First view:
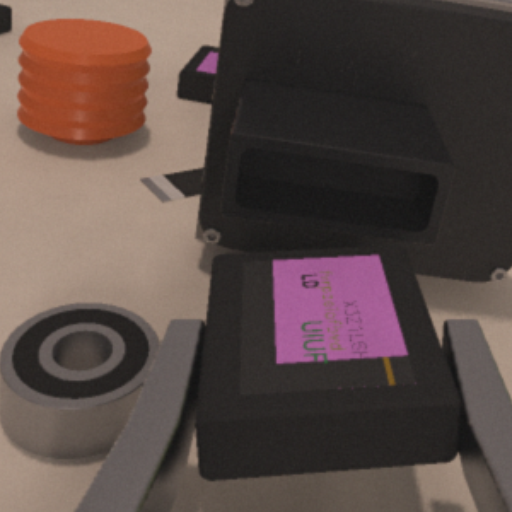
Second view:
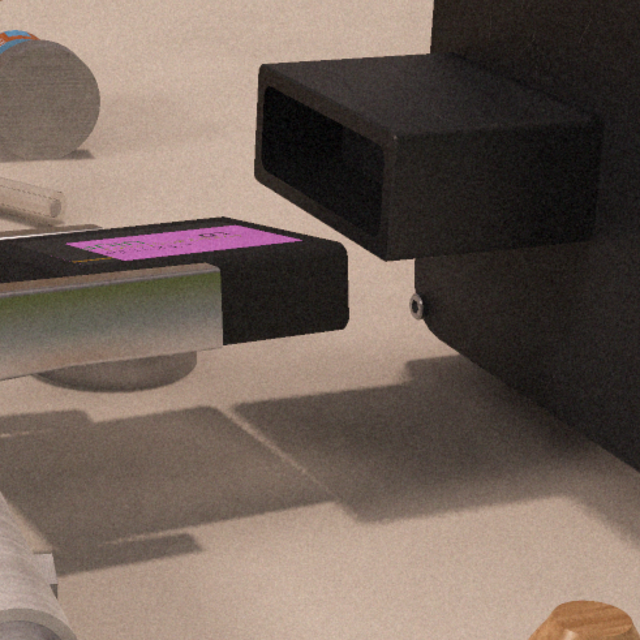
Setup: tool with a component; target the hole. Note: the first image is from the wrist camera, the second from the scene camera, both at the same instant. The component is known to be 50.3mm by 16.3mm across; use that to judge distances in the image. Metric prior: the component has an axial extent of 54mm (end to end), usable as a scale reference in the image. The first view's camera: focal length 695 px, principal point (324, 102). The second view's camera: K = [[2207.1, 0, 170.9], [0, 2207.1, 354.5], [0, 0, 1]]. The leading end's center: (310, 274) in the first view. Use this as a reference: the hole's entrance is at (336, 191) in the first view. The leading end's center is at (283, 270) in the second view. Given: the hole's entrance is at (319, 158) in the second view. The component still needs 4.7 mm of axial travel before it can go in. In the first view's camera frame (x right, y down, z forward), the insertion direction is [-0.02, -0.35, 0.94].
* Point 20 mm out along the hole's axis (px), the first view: (340, 232)
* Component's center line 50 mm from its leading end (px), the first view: (328, 424)
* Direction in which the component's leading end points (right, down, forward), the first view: [-0.09, -0.35, 0.93]
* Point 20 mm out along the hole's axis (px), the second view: (222, 166)
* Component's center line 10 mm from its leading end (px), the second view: (237, 275)
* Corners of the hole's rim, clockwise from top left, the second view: (264, 83), (385, 147), (379, 240), (260, 167)
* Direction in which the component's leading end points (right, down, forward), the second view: [0.90, -0.12, 0.43]
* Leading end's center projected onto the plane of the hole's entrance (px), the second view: (305, 267)
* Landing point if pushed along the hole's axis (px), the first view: (310, 264)

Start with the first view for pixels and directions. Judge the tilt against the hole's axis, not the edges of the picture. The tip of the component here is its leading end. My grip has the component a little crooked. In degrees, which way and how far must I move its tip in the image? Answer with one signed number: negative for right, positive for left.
-4°

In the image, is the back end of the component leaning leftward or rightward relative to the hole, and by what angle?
Rightward, 4°

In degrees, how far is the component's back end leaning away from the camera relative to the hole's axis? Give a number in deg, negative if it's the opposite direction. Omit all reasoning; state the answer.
0

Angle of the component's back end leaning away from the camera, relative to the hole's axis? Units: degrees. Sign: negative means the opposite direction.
0

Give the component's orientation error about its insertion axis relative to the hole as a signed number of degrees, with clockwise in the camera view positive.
-10°

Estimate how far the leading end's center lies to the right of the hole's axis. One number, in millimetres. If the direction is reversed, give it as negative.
-7.7

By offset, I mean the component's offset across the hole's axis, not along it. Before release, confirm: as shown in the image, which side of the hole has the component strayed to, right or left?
Left

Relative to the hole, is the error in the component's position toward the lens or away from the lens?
Away from the lens

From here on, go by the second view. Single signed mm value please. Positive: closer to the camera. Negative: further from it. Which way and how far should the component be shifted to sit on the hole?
10.0

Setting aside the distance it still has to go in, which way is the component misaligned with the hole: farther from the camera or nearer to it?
Farther
